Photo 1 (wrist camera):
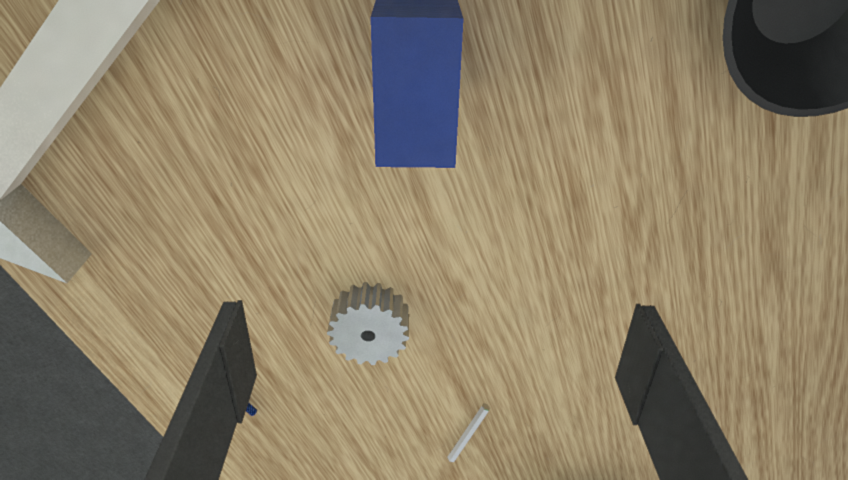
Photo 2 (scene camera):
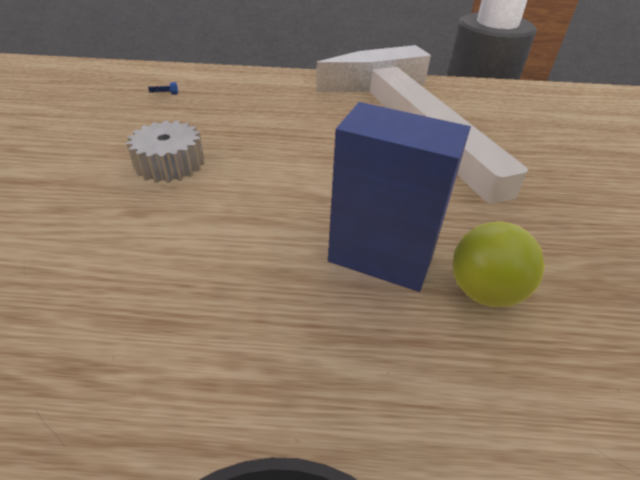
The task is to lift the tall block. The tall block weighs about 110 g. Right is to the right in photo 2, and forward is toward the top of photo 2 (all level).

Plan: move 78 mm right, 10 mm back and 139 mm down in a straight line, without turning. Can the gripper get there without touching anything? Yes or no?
Yes
